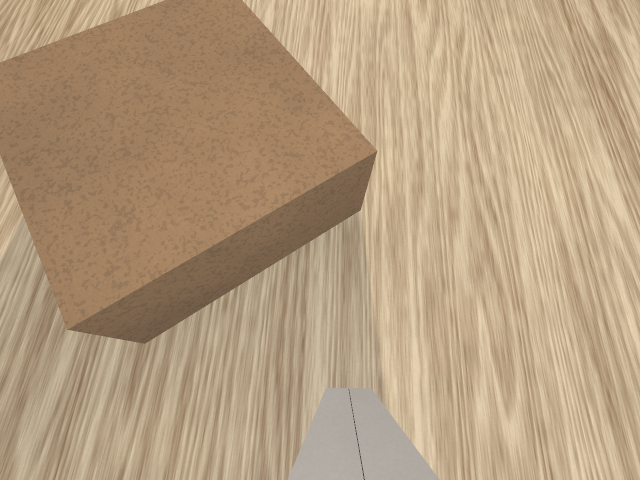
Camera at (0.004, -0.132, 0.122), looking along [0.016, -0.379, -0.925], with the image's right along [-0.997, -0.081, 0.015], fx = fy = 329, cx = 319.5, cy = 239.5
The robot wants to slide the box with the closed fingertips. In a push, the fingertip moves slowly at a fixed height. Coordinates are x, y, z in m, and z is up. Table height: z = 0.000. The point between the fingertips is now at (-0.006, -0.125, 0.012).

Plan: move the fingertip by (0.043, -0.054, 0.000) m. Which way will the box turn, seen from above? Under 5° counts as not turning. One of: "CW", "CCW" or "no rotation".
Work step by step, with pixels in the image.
The push goes from (347, 403) to (236, 228).
In the image, it goes mostly up.
The center of mass is at (186, 149). Projected to the push's height, it's at (193, 161).
The push's line passes through the center of mass.
Pushing up, through the center of mass, slides it with almost no turn.
Answer: no rotation
